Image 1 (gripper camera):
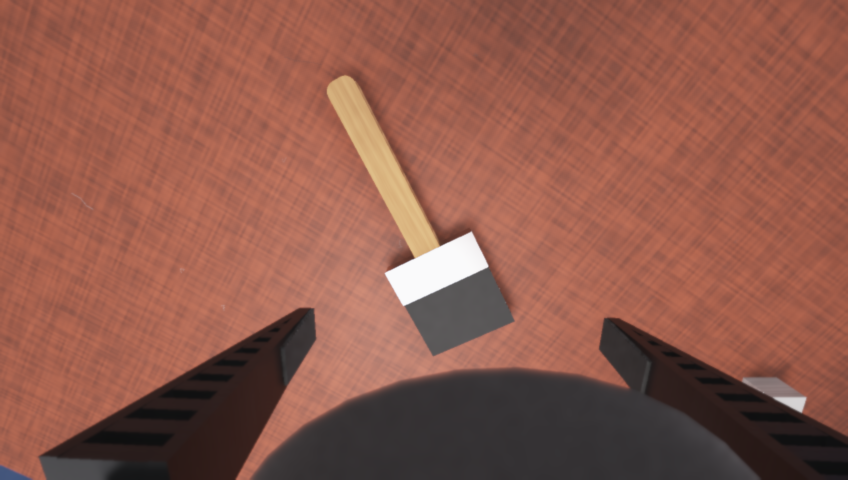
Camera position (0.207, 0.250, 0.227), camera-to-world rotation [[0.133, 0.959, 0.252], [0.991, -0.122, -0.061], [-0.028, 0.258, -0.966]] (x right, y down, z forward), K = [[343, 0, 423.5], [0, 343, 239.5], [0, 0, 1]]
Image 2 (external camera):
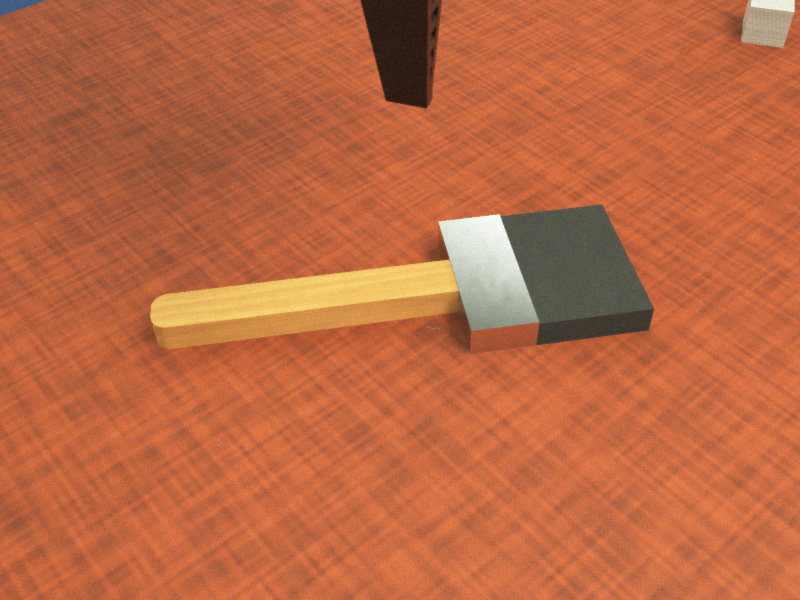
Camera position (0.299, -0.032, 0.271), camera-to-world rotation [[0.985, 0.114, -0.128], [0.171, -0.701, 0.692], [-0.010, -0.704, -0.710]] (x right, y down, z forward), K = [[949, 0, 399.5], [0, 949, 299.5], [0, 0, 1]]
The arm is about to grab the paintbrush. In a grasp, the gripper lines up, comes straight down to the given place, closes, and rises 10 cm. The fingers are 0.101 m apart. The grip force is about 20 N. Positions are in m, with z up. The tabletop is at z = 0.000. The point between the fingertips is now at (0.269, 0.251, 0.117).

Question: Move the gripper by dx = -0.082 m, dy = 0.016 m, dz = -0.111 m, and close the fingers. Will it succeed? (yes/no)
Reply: no

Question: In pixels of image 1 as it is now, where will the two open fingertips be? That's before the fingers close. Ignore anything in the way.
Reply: (373, 109) and (540, 113)

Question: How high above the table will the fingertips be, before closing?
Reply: 0.006 m

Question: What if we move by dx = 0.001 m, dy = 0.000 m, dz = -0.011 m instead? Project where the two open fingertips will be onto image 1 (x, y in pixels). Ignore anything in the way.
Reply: (325, 311) and (587, 320)

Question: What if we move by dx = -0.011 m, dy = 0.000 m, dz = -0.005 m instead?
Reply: (313, 290) and (594, 300)

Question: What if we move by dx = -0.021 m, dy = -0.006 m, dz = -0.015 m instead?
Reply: (300, 256) and (564, 264)
